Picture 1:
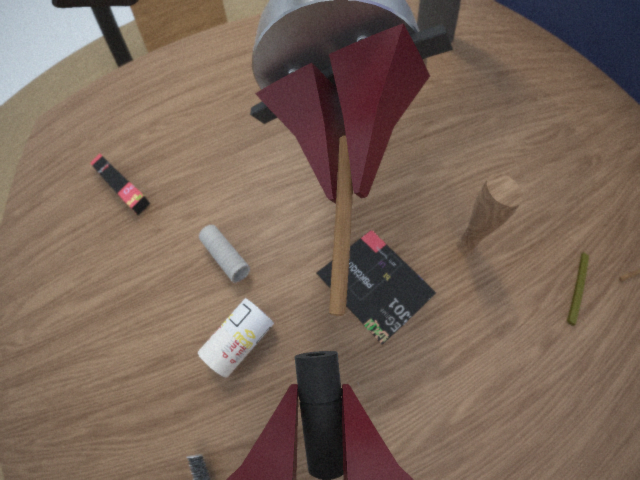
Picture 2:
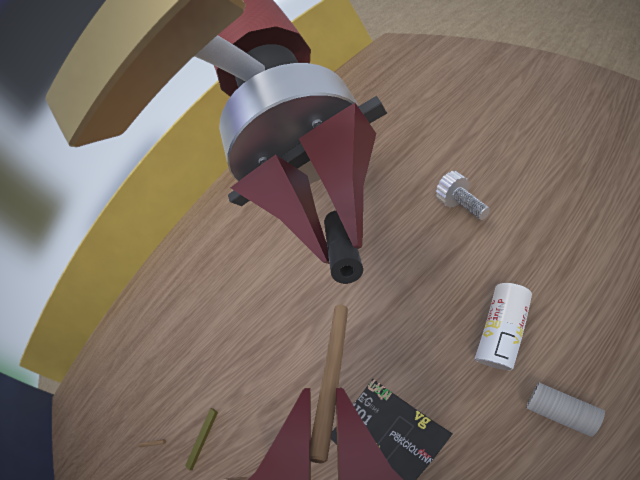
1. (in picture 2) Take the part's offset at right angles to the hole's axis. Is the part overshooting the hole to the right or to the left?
left

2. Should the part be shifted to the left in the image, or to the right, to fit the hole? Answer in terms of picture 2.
It should be shifted to the right.

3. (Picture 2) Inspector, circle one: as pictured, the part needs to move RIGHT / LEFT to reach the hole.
Right

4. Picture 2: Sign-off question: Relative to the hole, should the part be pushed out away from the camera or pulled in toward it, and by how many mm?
In toward the camera, 8.9 mm

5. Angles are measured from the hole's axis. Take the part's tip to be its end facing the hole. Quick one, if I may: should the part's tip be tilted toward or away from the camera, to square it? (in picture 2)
Toward

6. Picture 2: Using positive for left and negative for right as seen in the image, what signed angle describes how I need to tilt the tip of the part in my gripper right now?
12°

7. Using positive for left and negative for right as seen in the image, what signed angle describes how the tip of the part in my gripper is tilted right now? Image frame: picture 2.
-12°

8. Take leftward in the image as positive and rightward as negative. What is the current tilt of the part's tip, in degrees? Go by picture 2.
-12°
